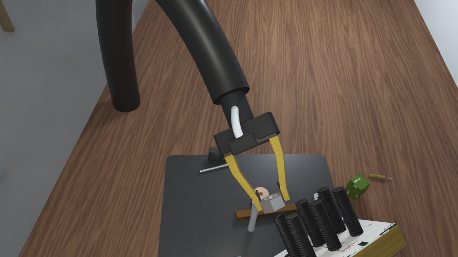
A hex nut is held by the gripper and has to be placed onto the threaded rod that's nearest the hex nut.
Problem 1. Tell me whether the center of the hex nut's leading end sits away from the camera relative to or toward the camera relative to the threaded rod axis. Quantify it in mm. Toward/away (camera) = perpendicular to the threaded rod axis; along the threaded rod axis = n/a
Hard to tell from this view: probably between 19 mm toward and 9 mm away. I'd look again from closer, or from another side.
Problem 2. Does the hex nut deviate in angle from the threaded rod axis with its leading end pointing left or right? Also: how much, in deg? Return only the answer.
0 degrees
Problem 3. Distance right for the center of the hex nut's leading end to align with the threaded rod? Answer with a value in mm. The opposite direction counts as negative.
0
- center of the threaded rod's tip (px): [278, 214]
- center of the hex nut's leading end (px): [275, 208]
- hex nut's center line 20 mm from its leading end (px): [270, 197]
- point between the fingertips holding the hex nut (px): [274, 205]
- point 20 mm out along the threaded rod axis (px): [273, 203]
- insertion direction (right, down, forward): [0.40, 0.92, -0.02]
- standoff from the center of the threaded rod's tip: 12 mm
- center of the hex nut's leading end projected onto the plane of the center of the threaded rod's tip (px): [277, 214]
